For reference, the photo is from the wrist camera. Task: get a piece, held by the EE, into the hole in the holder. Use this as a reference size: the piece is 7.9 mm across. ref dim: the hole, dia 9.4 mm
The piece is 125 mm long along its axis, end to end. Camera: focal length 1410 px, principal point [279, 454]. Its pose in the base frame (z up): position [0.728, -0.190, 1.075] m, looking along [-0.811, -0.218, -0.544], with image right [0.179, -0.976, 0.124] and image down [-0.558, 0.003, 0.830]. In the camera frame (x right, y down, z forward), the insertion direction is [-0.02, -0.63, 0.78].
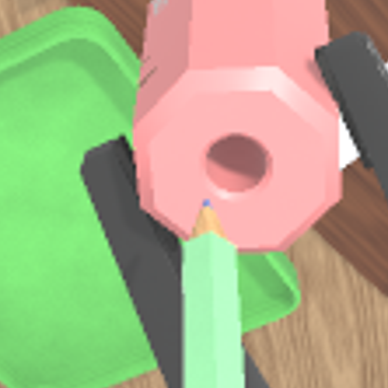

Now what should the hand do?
Tilt the piece's back end 2.2° to the left, pivoting on its leading end. Shift the piece 4 mm to the right. Then slide it straight in.

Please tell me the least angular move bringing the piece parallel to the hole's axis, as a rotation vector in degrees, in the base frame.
[-2, 0, 1]

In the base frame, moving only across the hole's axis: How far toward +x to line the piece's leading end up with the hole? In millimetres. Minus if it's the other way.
0

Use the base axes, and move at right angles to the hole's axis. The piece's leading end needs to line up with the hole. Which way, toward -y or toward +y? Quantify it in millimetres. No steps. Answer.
4 mm -y

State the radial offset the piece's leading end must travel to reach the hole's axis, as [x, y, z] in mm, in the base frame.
[0.1, -4.1, 0.6]

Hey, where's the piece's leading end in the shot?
[206, 200]

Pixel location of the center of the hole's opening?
[235, 167]

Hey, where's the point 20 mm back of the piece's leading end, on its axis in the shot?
[209, 274]

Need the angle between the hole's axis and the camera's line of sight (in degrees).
27.2

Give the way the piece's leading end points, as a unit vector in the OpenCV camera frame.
[-0.06, -0.63, 0.78]

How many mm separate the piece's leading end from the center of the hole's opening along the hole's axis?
11 mm

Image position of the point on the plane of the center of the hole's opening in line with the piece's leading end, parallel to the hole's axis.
[208, 163]

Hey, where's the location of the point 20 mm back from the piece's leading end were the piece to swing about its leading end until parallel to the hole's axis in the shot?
[203, 274]
